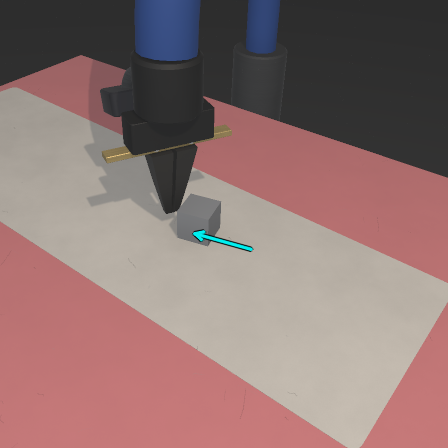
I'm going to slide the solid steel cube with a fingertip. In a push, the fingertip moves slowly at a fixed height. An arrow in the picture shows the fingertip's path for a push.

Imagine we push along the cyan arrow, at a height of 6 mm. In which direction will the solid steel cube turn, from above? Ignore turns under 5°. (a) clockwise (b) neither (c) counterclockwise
a

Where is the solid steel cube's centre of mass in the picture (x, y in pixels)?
(199, 219)
